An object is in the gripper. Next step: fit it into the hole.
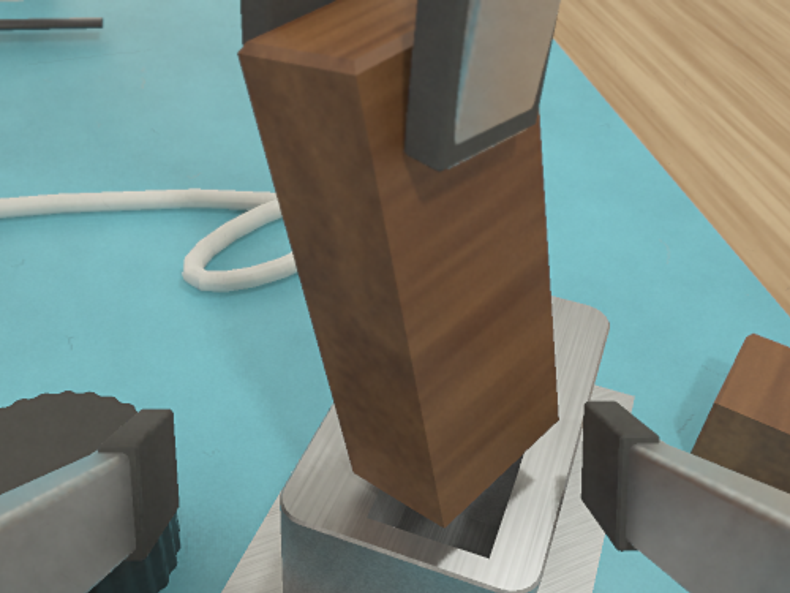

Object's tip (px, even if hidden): [457, 450]
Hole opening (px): [453, 472]
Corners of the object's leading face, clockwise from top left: [363, 476], [467, 387], [550, 426], [444, 525]
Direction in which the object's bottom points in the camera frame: [0.17, 0.77, 0.62]
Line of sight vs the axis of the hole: 40.8°
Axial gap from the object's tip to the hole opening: 6.5 mm
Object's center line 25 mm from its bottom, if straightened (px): [475, 353]
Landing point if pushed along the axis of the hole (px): [453, 473]
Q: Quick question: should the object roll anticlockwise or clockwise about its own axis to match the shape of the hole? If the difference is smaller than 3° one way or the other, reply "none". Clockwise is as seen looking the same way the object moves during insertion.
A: Anticlockwise
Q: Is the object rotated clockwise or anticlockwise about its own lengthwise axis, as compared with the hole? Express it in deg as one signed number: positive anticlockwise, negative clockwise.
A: -24.4
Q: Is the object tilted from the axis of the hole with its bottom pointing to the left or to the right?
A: Right
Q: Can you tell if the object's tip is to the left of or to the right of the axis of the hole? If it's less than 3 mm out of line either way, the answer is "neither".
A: neither
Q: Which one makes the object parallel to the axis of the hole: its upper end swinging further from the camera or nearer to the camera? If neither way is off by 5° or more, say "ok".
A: ok
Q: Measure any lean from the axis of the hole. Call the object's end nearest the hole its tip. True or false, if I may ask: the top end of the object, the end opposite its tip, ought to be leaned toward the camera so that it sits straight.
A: True
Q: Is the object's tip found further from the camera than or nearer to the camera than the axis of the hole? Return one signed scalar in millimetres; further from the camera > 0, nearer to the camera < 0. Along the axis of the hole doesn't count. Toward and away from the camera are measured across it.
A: -0.1
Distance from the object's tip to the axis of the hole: 0.1 mm
